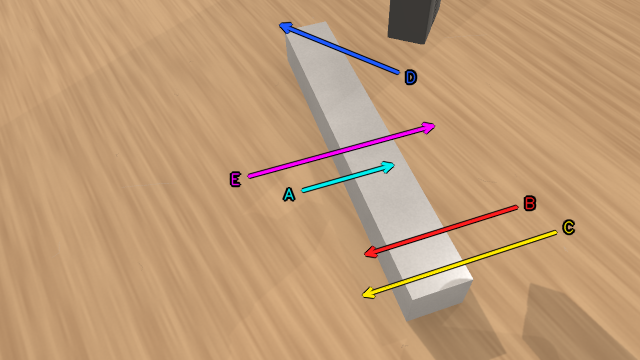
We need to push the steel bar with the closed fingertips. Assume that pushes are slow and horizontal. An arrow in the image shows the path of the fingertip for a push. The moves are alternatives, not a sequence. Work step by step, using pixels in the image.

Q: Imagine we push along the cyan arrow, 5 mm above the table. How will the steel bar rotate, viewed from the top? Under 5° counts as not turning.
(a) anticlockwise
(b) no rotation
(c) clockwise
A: Center of mass: (358, 143)
Path: (303, 190) to (391, 165)
Looking along the push, its line passes 12 mm right of the center of mass.
Pushing on the right turns it counterclockwise.
Answer: a

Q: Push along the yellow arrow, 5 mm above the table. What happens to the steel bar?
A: Center of mass: (358, 143)
Path: (555, 232) to (364, 295)
Looking along the push, its line passes 59 mm left of the center of mass.
Pushing on the left turns it clockwise.
Answer: It slides, and turns clockwise by about 25° (seen from above).

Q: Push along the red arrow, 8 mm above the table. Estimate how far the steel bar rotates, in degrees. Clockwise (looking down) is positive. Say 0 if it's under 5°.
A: Center of mass: (358, 143)
Path: (516, 207) to (366, 254)
Looking along the push, its line passes 46 mm left of the center of mass.
Pushing on the left turns it clockwise.
Answer: 23
